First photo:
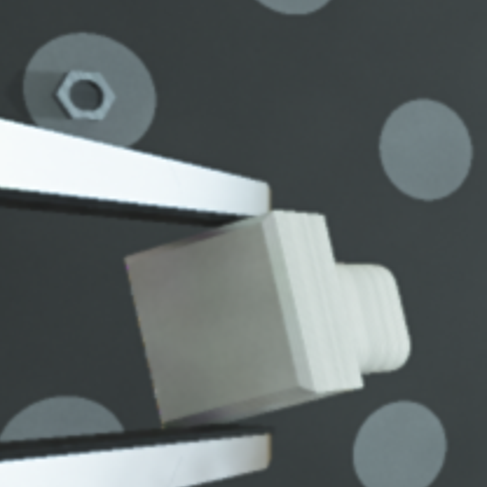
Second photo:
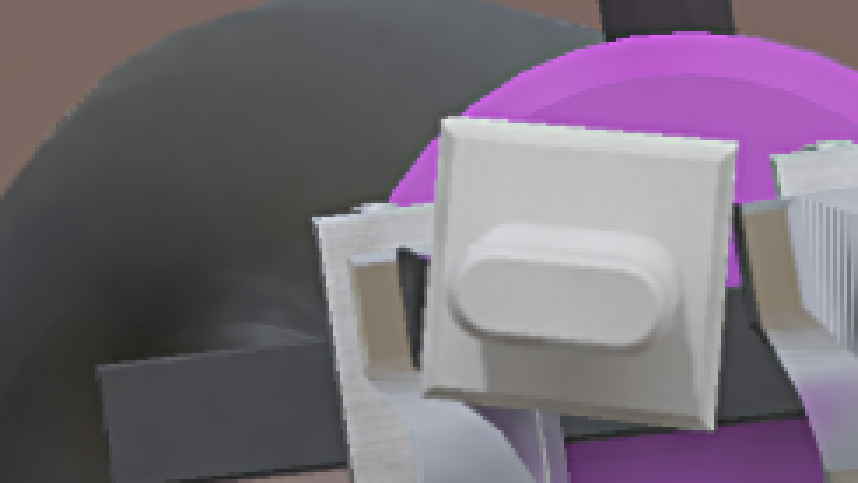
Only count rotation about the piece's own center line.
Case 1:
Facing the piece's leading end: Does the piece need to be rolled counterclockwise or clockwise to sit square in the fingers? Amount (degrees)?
14° counterclockwise

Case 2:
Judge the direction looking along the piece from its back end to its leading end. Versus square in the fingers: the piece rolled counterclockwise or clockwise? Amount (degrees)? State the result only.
14° counterclockwise

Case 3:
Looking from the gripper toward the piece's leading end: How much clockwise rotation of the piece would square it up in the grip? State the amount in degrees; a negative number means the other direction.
+14

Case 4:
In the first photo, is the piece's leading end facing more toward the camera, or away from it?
Away
